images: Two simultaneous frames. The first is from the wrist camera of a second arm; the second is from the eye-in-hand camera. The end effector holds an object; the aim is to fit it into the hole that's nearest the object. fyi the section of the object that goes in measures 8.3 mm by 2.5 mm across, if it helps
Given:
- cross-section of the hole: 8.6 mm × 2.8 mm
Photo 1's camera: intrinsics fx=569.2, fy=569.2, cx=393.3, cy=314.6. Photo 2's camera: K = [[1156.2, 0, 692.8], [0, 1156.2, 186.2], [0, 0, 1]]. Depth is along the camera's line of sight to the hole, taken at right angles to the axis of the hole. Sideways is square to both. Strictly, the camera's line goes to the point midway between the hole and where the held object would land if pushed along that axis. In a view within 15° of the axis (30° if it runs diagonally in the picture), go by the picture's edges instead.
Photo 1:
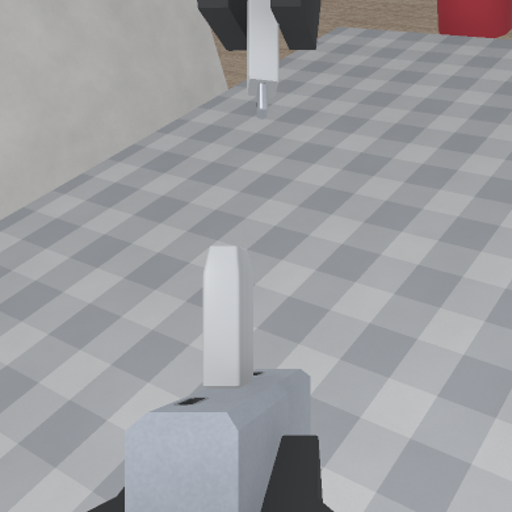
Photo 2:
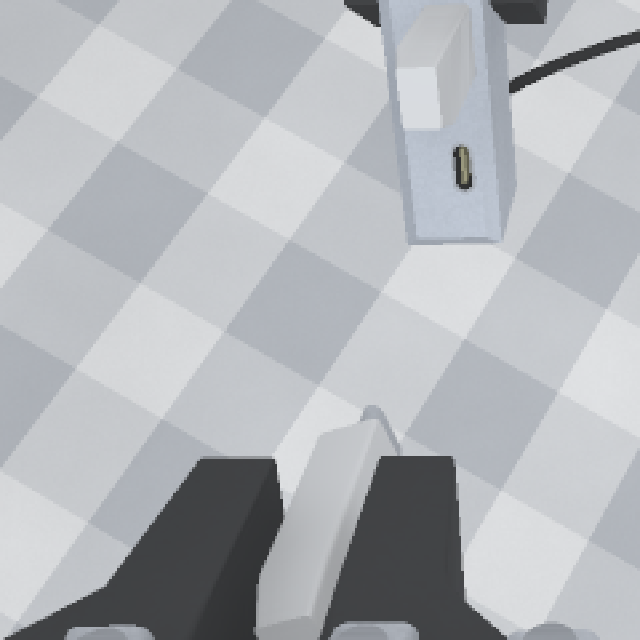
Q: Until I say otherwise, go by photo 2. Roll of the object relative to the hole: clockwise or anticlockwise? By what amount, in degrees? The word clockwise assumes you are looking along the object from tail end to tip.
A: 17° anticlockwise

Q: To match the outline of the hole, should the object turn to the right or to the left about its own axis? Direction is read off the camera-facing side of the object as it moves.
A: right

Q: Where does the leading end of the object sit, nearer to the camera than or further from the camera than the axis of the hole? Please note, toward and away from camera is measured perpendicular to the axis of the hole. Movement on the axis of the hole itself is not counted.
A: further
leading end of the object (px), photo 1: [262, 114]
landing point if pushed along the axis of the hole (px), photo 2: [463, 201]
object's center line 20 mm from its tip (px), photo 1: [262, 40]
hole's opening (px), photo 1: [255, 373]
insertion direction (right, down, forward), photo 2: [-0.04, -0.40, 0.92]
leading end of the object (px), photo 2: [383, 430]

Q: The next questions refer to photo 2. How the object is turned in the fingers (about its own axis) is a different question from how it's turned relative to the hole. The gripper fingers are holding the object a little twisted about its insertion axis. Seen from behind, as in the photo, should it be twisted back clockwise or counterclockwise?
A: Clockwise
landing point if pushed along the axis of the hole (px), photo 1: [262, 371]
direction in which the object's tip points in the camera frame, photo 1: [0.00, 1.00, 0.00]
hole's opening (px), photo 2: [463, 168]

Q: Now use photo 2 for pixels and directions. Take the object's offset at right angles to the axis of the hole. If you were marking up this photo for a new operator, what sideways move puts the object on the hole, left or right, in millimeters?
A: Left, 2.1 mm
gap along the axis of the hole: 70.0 mm
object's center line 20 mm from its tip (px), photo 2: [344, 539]
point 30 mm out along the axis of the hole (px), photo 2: [434, 242]
